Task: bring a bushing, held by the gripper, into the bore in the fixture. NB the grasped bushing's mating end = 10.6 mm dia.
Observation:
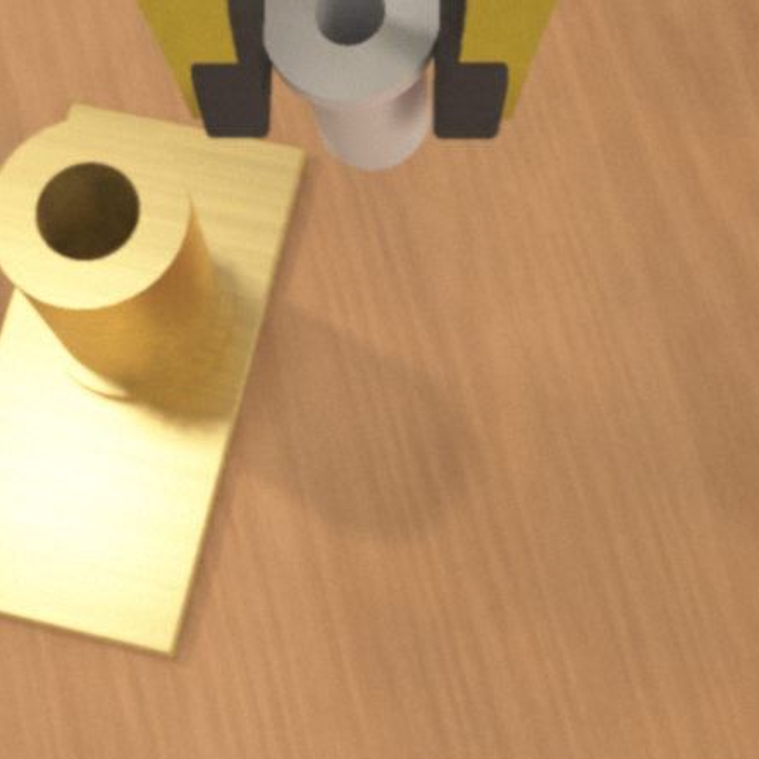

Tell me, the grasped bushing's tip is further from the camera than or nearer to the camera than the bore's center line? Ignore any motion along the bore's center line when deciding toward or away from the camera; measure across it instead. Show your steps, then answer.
Leading end at (374, 115), bore at (87, 211)
Gap along the axis ≈ 23.1 mm
Pushed straight in, it lands at (373, 221)
Its miss has a component of 85.0 px nearer to the camera
Scale that way ≈ 8.14 px/mm
Offset = 85.0 / 8.14 = 10.4 mm
Final answer: nearer
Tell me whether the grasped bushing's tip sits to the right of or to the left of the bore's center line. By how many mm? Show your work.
Leading end at (374, 115), bore at (87, 211)
Gap along the axis ≈ 23.1 mm
Pushed straight in, it lands at (373, 221)
Its miss has a component of 273.8 px to the right
Scale that way ≈ 8.76 px/mm
Offset = 273.8 / 8.76 = 31.3 mm
Final answer: right, 31.3 mm
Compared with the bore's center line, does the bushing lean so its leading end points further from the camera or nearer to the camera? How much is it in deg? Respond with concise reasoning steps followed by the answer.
If it were straight, the bushing would be seen about 29° from end-on
It's seen about 24° from end-on
Its back end leans 29 - 24 = 5° nearer to the camera, so its leading end points further from the camera
Final answer: further, 5°
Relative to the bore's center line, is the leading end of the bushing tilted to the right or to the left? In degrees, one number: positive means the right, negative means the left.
7
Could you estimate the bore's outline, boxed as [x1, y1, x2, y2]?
[35, 162, 140, 261]
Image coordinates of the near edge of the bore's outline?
(99, 259)
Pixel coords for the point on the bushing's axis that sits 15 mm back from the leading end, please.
(356, 39)
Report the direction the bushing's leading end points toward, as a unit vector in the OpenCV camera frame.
[0.16, 0.08, 0.98]
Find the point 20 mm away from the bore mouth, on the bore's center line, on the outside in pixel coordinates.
(39, 122)
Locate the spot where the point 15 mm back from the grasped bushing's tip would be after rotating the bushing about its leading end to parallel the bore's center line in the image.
(374, 20)
